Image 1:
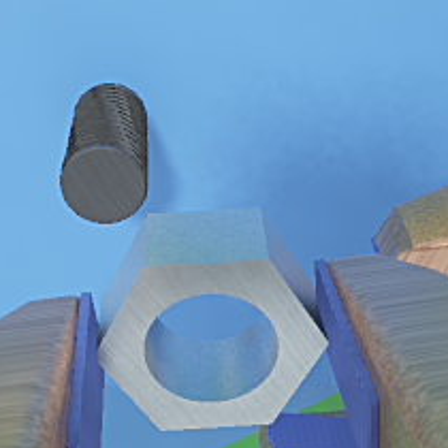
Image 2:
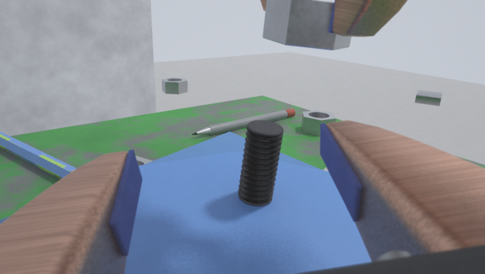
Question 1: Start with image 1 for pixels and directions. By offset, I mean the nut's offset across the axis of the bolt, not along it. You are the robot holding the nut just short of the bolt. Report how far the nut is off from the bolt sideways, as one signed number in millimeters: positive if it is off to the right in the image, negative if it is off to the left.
+16.2 mm

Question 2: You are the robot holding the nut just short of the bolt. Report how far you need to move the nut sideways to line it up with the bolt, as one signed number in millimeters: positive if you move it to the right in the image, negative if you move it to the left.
-16.2 mm

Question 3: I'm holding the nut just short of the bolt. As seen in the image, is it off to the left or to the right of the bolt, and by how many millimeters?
To the right, 16.2 mm

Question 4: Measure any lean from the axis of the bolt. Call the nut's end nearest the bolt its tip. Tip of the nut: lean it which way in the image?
Left

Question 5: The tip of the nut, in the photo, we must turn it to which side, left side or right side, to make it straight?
left

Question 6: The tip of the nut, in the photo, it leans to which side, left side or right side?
right

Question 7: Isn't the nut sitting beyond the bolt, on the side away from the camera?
No
